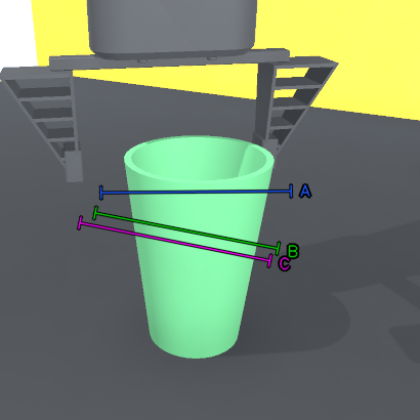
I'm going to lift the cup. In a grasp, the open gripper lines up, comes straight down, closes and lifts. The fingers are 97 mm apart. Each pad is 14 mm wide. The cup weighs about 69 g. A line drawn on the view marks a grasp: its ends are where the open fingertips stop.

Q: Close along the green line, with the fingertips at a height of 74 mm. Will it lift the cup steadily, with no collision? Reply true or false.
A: true
